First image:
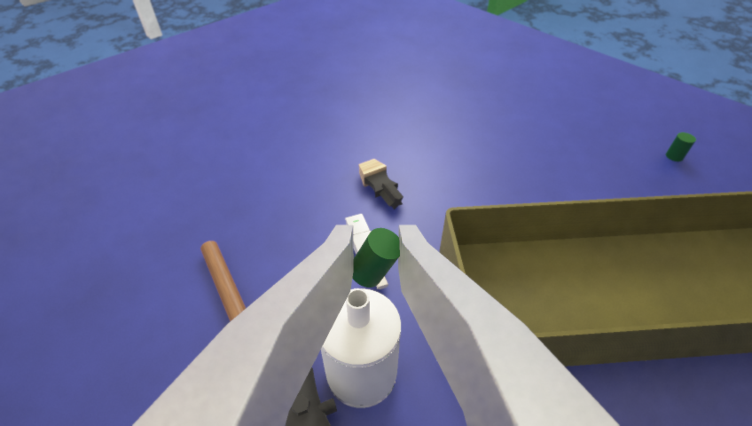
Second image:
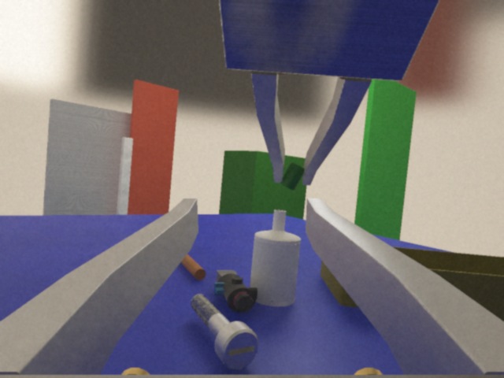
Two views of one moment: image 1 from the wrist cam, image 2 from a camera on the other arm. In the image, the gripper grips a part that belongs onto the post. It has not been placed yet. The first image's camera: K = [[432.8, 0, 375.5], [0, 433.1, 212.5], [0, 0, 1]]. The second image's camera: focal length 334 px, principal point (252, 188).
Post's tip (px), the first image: (357, 298)
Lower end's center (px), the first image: (365, 272)
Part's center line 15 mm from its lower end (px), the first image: (379, 252)
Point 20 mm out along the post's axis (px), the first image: (356, 272)
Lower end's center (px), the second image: (286, 187)
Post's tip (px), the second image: (280, 210)
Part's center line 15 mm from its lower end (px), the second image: (295, 171)
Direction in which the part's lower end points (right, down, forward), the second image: [-0.46, 0.88, 0.10]
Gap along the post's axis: 21.3 mm
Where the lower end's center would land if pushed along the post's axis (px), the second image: (284, 211)
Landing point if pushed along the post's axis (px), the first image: (366, 300)

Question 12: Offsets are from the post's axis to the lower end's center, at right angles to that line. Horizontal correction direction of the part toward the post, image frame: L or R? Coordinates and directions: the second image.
L

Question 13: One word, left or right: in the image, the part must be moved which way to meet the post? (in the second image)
left

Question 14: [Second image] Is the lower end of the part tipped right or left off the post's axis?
Left

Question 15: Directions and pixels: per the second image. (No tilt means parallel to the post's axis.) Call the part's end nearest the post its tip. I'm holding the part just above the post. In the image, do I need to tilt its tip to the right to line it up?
Yes

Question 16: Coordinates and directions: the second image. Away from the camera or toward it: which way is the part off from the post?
toward

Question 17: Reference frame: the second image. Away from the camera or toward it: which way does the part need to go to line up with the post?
away

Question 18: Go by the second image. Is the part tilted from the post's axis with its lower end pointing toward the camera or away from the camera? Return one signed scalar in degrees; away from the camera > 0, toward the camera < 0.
1.2

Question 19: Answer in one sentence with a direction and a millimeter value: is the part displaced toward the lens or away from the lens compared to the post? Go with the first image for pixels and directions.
It is displaced 1.3 mm toward the lens.

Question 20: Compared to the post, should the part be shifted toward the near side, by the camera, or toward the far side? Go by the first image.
Toward the far side, 1.3 mm.
